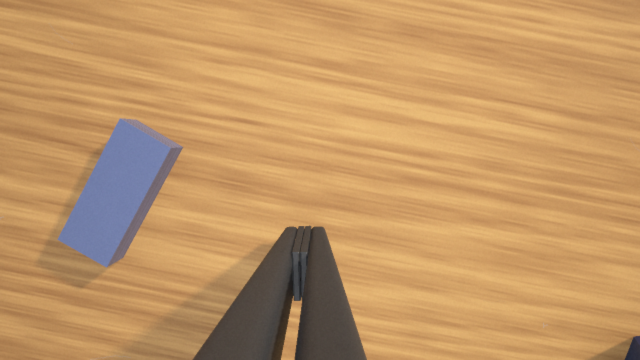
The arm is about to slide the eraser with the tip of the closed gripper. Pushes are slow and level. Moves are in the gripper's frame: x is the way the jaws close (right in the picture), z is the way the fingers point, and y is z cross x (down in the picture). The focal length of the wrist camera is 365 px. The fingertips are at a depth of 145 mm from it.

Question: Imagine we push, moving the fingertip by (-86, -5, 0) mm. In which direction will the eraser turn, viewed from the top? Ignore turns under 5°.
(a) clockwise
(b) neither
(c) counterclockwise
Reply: a
